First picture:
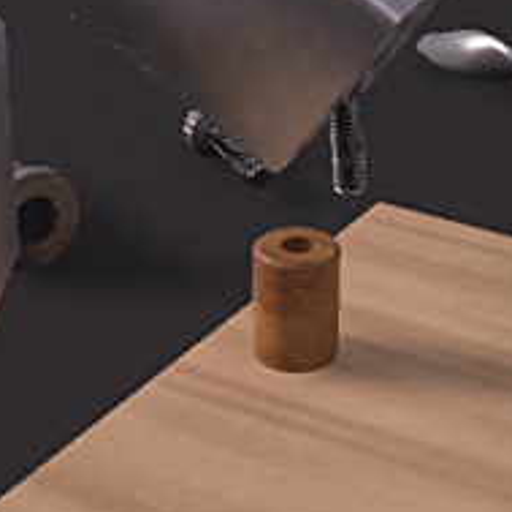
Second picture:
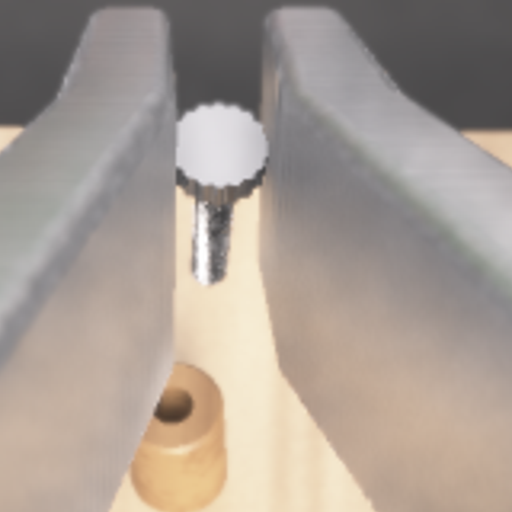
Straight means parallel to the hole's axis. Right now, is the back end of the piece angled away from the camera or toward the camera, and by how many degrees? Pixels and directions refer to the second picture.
Toward the camera, 2 degrees

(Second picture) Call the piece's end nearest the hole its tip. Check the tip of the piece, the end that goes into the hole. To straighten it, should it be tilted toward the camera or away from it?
Toward the camera

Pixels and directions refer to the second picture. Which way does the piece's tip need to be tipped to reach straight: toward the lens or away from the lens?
Toward the lens, by 2°.

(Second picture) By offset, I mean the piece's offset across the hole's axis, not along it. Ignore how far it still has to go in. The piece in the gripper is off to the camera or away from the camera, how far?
Away from the camera, 7 mm.

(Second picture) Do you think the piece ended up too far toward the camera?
No

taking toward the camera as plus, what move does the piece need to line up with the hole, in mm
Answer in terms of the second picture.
+7 mm

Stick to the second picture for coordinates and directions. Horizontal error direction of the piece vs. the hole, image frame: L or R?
R

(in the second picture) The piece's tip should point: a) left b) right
b
